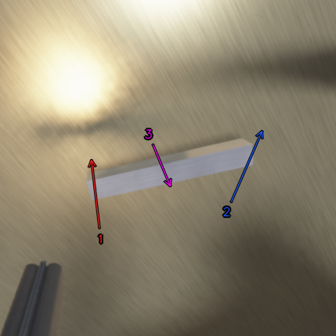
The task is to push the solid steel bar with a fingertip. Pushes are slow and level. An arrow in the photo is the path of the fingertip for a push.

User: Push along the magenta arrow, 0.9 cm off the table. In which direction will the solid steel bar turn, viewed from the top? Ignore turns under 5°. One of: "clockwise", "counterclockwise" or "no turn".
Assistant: counterclockwise
